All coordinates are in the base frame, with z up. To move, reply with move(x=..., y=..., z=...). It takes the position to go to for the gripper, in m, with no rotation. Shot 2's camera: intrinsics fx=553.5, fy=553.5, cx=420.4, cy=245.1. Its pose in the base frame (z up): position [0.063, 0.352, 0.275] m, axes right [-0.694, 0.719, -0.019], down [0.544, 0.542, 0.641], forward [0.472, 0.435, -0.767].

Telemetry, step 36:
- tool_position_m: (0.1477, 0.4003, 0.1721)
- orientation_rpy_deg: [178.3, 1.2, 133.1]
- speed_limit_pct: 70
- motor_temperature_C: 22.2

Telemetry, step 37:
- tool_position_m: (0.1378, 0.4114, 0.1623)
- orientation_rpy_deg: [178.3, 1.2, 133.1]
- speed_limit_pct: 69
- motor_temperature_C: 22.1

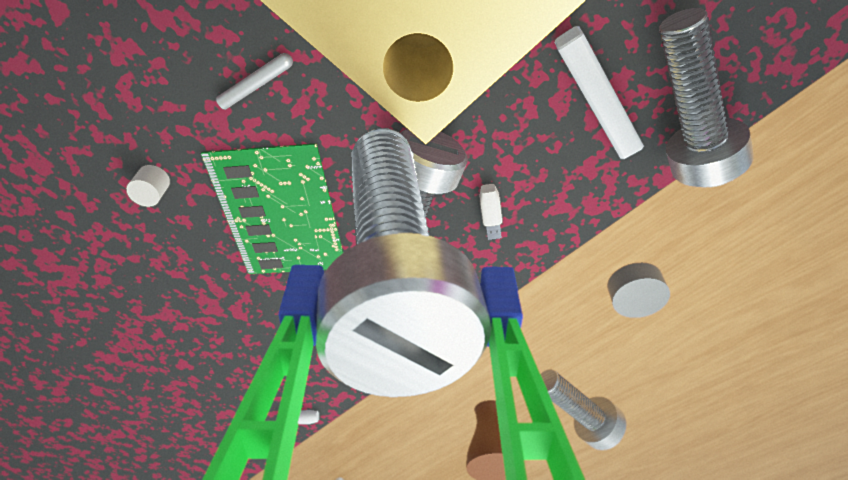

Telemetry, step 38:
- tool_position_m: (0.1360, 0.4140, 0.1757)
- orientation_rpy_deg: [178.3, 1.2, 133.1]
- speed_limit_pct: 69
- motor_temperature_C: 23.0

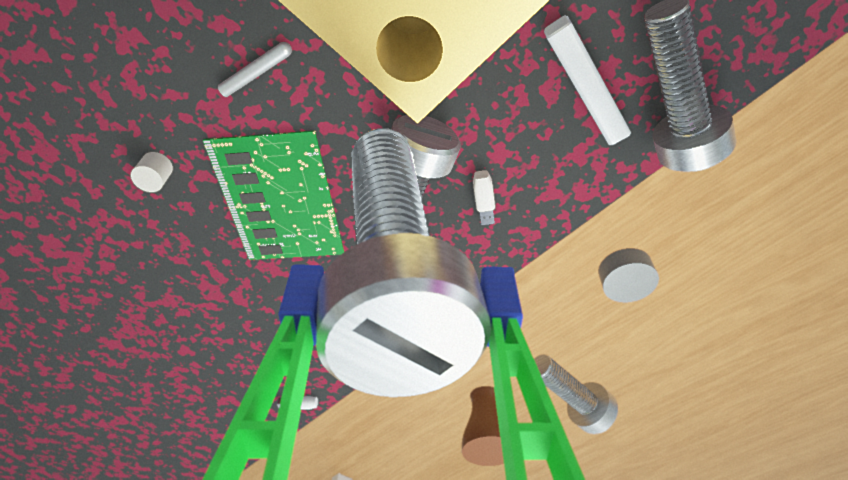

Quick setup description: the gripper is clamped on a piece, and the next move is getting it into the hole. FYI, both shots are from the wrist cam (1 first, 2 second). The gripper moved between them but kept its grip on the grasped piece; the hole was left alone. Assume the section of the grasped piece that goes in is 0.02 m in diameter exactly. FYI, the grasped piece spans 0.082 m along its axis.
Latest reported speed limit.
69%
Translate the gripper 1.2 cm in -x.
move(x=0.1240, y=0.4140, z=0.1757)
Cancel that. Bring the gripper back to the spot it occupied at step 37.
move(x=0.1378, y=0.4114, z=0.1623)
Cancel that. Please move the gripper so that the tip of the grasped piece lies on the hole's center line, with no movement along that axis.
move(x=0.1102, y=0.4013, z=0.1757)
